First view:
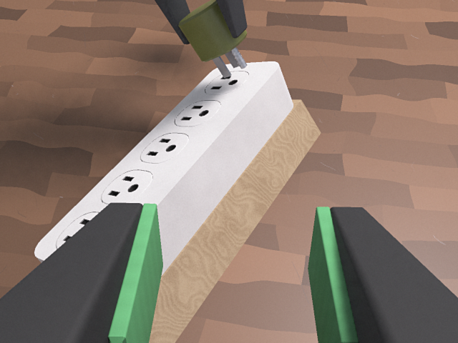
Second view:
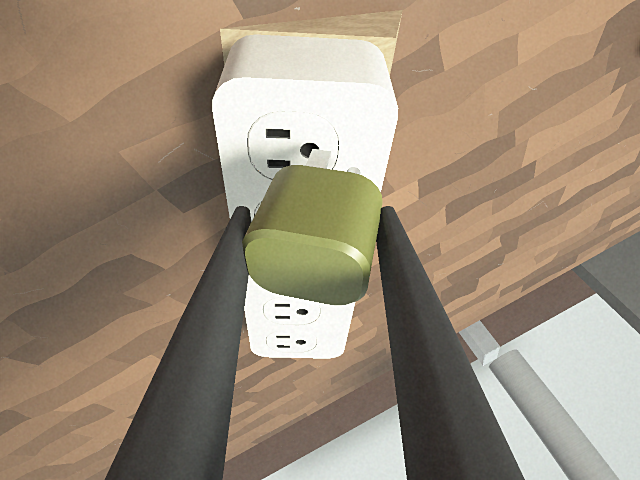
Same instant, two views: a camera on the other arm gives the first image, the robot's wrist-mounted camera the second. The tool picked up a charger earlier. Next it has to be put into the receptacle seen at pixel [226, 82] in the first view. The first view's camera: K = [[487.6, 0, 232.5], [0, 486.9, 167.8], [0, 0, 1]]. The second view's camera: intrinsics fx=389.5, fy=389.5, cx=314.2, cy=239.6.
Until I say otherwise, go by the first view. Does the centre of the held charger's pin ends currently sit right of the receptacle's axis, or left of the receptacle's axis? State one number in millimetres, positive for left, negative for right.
-10.7
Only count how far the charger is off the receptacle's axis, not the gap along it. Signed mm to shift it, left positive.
10.7 mm
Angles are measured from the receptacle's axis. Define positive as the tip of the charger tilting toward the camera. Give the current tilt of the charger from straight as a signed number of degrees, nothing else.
10
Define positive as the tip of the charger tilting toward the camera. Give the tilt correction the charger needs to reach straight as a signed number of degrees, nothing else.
-10
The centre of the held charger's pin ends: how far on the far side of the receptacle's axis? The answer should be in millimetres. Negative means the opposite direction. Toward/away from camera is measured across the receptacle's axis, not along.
-10.6
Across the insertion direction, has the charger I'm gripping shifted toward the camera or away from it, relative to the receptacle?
It has shifted toward the camera.
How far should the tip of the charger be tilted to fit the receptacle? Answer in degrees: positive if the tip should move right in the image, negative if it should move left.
-9°
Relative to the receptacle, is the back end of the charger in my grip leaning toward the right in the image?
No
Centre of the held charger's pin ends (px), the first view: (238, 69)
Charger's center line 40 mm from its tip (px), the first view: (205, 16)
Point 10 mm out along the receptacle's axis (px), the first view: (221, 70)
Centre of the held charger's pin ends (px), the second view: (336, 169)
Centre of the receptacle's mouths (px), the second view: (293, 150)
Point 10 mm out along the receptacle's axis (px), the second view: (292, 167)
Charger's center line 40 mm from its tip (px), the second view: (308, 257)
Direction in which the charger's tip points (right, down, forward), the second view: [0.23, -0.71, 0.66]
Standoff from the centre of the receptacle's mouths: 9.7 mm
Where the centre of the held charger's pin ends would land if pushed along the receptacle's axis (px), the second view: (335, 152)
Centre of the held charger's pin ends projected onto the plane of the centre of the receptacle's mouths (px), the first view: (243, 82)
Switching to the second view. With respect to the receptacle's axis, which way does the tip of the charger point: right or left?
Right
